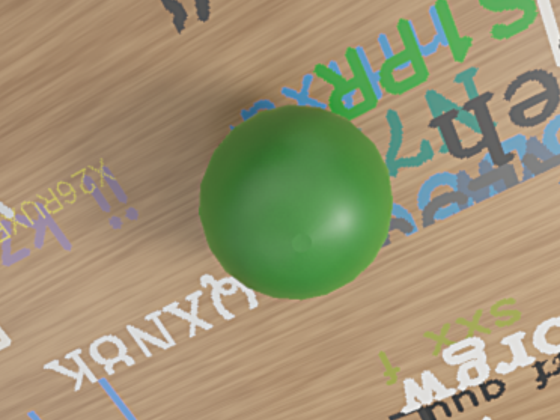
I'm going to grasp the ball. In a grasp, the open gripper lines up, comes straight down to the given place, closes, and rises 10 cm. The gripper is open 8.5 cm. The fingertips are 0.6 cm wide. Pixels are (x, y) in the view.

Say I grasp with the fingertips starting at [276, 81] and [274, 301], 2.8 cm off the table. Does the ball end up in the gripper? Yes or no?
Yes
